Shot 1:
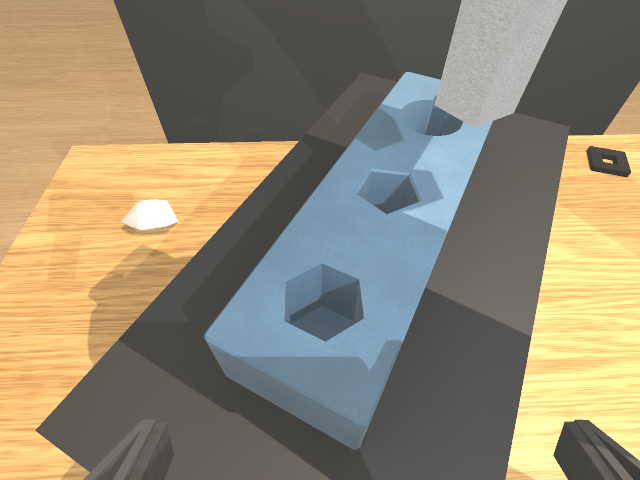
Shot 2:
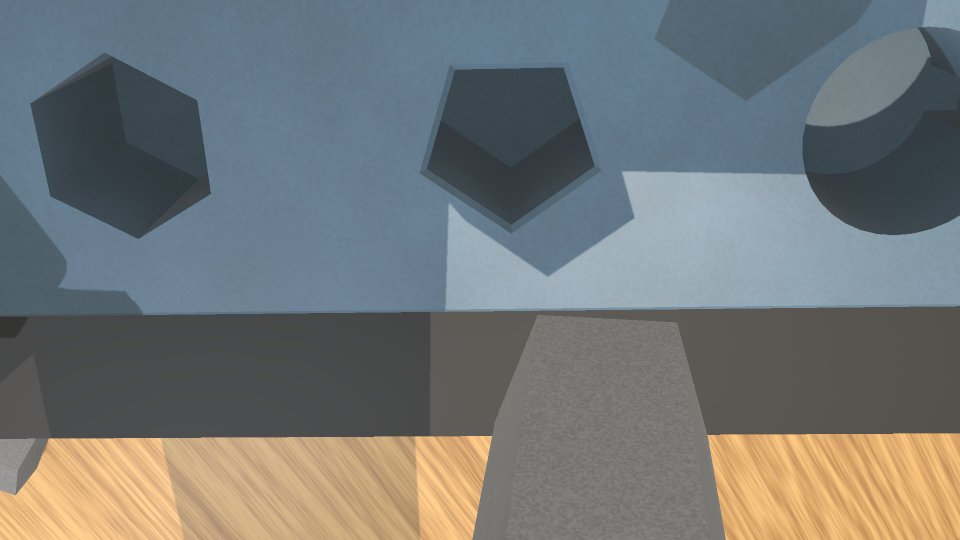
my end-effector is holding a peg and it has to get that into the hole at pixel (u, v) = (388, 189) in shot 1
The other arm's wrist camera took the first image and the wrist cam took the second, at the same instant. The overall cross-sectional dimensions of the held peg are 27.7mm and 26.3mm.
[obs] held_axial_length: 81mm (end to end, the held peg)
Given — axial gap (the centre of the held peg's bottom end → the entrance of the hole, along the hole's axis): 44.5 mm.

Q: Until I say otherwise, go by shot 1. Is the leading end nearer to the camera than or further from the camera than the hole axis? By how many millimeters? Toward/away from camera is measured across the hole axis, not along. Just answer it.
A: 8.0 mm further

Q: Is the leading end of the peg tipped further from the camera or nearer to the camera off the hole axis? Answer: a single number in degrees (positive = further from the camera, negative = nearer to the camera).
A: +5

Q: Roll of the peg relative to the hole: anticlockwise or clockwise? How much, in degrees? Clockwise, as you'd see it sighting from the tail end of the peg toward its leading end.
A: 2 degrees clockwise

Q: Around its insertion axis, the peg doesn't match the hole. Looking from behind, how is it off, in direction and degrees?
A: Clockwise by 2°

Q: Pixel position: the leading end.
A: (473, 101)

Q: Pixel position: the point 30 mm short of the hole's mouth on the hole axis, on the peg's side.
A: (399, 134)

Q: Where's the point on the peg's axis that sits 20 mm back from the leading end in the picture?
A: (492, 48)

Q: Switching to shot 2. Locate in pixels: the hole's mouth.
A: (510, 142)

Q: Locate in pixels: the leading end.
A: (601, 399)

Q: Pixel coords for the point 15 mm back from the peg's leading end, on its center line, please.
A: (601, 470)

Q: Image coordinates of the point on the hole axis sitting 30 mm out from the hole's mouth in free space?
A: (510, 202)

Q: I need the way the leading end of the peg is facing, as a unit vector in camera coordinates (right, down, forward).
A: [0.12, -0.41, 0.90]

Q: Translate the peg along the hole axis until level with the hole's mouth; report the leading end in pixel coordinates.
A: (578, 265)

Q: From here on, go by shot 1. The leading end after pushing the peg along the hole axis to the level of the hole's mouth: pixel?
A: (442, 189)

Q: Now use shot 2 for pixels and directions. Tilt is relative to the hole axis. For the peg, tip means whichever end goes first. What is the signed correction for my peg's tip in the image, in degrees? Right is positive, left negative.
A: -5°
